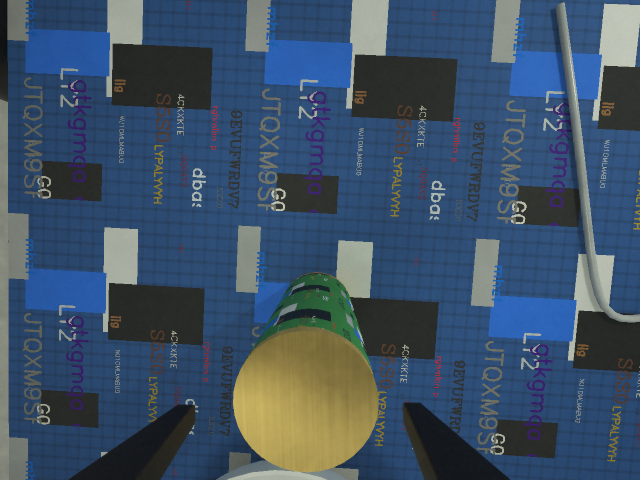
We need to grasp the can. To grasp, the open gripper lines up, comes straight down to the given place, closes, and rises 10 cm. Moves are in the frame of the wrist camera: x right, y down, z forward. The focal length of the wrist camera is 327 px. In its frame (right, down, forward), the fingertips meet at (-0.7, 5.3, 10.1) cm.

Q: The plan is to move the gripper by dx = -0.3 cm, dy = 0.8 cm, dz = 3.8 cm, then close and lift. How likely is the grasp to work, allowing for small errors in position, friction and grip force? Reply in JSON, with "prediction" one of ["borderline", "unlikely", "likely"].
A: {"prediction": "borderline"}

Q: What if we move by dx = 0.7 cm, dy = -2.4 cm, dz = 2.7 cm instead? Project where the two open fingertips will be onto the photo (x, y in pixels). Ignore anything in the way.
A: (238, 314) and (401, 312)

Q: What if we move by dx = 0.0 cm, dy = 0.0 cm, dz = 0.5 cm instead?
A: (201, 405) and (398, 403)
